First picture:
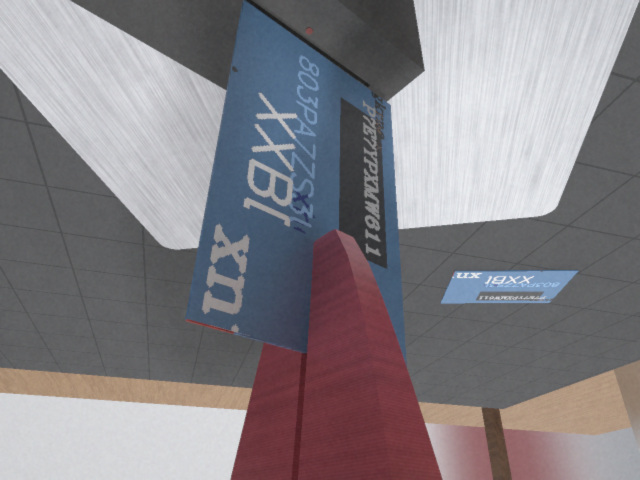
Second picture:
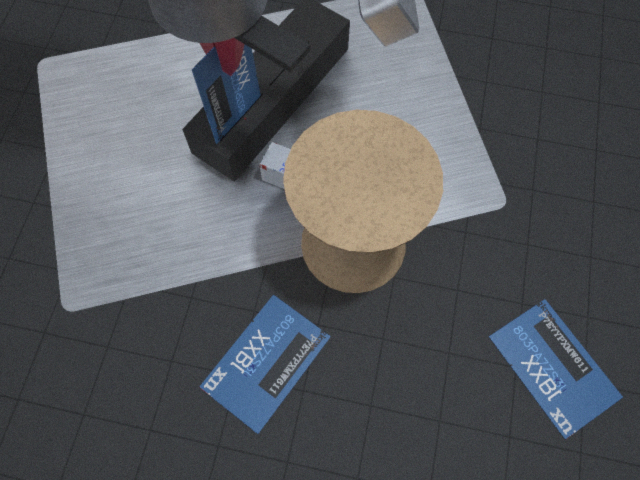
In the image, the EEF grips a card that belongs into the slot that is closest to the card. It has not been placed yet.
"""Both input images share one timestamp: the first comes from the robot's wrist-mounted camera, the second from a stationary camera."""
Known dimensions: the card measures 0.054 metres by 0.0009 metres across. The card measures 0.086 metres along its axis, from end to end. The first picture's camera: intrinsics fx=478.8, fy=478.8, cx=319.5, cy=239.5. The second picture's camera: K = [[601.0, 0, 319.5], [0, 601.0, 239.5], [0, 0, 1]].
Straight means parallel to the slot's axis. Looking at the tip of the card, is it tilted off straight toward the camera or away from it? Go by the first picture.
Toward
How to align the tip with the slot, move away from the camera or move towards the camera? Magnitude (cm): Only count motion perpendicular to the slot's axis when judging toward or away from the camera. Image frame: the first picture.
Towards, 0.16 cm
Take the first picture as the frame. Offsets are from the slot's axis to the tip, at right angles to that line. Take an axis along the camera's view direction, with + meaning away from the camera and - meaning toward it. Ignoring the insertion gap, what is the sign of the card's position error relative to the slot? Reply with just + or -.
+
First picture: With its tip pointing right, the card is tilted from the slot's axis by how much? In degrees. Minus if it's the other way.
1.2
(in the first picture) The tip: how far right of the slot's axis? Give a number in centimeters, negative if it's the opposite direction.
0.66
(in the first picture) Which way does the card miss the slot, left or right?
right
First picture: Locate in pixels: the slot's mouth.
[301, 38]
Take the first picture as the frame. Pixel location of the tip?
[324, 58]
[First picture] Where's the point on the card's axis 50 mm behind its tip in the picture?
[318, 203]
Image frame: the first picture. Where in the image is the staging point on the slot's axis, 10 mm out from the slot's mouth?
[300, 61]
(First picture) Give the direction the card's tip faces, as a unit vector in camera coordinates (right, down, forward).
[0.03, -0.86, 0.50]
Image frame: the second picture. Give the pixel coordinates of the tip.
[238, 119]
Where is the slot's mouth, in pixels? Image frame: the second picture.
[241, 116]
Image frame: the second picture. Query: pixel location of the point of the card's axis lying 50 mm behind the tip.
[228, 77]
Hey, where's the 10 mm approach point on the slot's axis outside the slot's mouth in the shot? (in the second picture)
[240, 109]
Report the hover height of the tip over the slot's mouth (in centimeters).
0.65 cm
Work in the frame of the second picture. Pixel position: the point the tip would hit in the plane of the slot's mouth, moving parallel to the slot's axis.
[239, 123]
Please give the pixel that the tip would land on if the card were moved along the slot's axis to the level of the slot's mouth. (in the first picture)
[324, 44]
